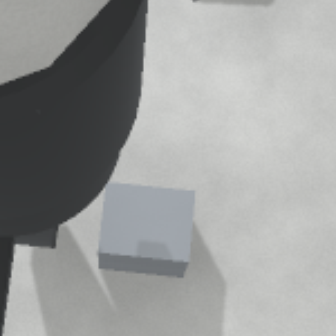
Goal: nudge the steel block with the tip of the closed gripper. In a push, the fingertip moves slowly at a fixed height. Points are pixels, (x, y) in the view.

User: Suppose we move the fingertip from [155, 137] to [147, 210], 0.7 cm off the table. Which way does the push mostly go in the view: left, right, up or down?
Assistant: down

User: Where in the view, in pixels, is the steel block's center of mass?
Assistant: [145, 231]

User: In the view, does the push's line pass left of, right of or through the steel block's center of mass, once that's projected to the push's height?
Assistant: Through it

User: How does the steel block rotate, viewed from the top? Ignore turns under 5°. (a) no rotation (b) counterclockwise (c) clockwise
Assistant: a
